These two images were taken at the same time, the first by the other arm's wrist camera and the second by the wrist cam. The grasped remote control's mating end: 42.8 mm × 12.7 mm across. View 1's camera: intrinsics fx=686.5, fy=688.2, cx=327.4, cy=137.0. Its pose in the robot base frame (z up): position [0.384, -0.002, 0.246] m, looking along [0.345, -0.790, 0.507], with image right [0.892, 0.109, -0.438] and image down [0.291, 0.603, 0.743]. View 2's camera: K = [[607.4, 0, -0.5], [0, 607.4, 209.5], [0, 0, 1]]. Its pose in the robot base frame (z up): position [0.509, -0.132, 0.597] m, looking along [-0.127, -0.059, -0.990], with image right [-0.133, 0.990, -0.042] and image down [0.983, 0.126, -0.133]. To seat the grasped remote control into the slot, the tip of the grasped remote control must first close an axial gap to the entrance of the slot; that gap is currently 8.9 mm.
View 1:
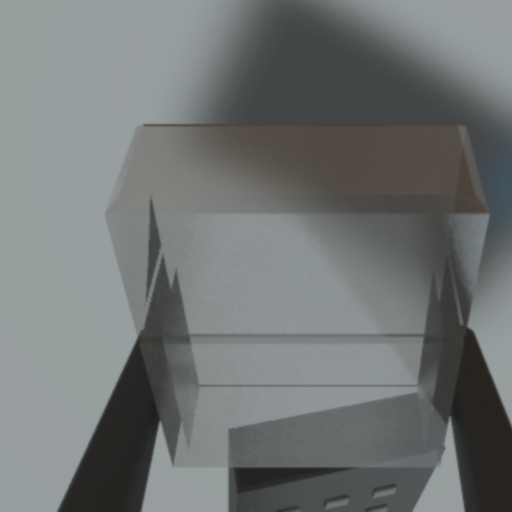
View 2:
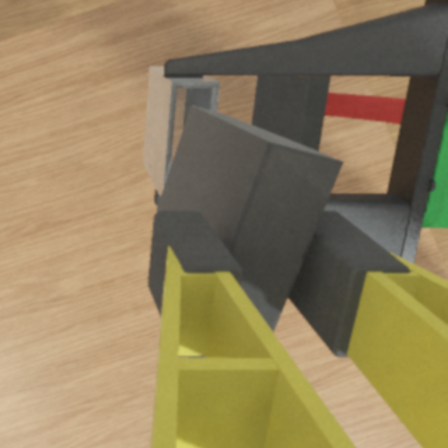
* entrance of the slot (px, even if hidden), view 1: (307, 421)
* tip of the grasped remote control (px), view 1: (337, 437)
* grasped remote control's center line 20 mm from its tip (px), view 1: (327, 475)
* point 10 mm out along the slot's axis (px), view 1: (308, 448)
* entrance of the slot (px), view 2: (190, 143)
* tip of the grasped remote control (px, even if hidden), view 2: (189, 162)
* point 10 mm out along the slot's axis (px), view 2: (195, 148)
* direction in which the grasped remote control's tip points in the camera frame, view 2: [0.20, -0.21, 0.96]
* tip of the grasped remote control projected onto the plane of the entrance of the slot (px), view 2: (184, 157)
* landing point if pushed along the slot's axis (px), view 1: (338, 413)

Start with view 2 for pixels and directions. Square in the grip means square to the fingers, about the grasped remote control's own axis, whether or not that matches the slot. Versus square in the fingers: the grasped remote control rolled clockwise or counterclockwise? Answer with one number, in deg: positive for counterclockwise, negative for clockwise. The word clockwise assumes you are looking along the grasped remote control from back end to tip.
-15

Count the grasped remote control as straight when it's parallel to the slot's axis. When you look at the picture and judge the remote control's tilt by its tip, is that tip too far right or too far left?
The tip is too far right.

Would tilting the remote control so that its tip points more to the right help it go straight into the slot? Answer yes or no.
no

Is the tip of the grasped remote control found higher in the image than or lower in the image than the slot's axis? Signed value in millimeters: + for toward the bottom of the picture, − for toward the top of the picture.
6.0

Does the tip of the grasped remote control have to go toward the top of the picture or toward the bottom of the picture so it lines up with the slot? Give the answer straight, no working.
up

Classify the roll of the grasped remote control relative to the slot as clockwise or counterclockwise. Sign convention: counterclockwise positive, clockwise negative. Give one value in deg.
-14

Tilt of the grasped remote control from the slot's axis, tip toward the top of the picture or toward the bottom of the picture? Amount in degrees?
6 deg down

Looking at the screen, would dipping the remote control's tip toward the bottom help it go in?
No
